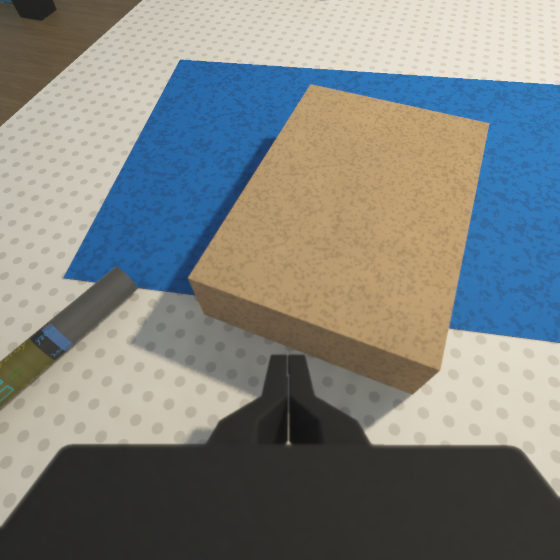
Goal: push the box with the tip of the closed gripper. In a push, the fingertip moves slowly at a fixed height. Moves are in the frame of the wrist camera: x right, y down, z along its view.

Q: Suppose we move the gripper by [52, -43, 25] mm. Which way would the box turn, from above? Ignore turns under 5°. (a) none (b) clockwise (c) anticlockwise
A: c
